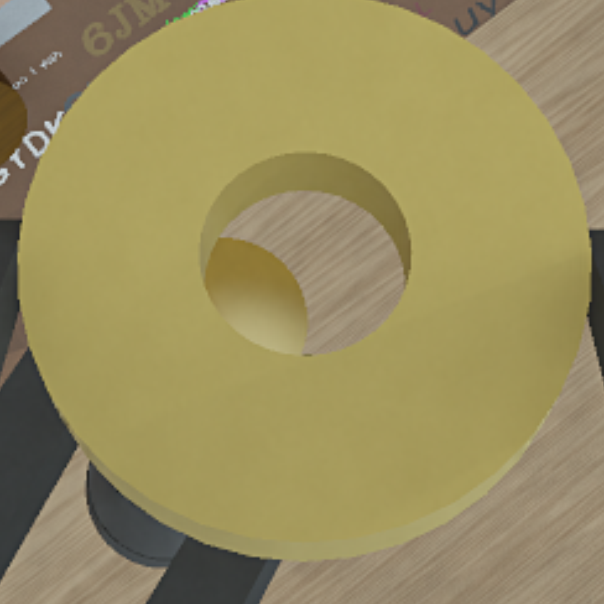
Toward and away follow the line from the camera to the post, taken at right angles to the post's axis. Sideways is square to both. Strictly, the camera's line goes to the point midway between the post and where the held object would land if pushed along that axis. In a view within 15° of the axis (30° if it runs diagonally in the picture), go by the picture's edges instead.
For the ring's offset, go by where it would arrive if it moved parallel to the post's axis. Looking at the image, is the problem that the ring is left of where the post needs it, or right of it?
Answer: It's right of it.
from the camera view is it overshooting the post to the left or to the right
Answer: to the right
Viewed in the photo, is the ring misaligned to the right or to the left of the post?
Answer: Right
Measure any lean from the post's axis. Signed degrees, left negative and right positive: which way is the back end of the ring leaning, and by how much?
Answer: -7°
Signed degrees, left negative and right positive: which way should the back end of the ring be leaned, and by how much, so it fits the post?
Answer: +7°
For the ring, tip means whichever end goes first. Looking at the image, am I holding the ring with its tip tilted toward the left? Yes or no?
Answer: No
